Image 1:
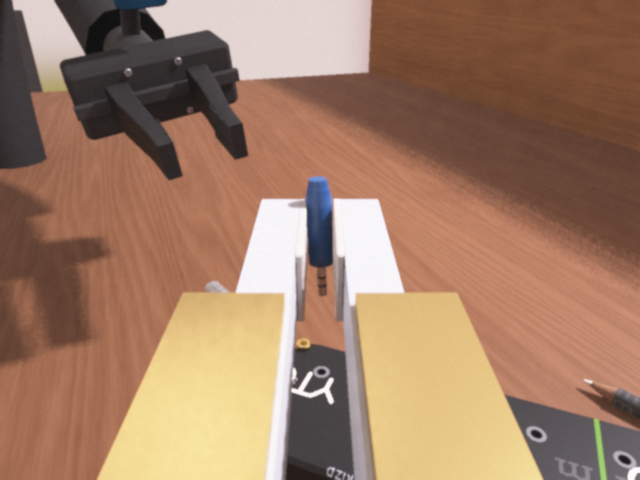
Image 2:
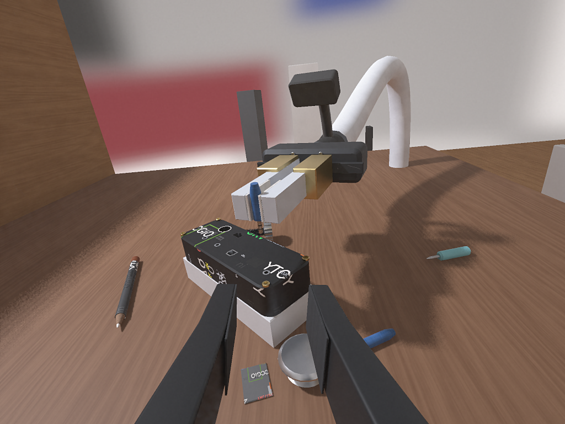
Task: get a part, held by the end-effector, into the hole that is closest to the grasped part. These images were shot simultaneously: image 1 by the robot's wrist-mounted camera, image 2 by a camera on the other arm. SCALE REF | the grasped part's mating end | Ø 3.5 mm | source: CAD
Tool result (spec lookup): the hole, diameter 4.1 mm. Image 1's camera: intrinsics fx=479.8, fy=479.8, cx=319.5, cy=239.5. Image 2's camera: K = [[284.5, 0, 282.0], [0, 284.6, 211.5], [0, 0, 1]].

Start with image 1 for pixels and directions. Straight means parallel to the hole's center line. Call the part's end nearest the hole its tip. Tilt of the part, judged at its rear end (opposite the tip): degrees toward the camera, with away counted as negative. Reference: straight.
-3.3°
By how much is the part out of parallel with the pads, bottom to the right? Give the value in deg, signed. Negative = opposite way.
2.3
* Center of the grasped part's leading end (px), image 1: [322, 294]
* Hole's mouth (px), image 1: [321, 371]
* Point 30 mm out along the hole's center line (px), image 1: [321, 313]
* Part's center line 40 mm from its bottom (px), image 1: [318, 194]
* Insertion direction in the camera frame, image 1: [0.00, 0.89, 0.46]
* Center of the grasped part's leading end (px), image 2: [261, 233]
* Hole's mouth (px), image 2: [266, 272]
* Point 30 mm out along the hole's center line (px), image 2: [262, 243]
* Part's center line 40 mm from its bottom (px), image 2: [255, 190]
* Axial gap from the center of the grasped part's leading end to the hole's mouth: 3.96 cm
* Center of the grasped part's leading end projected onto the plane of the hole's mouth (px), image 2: [266, 271]
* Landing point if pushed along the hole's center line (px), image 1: [322, 374]
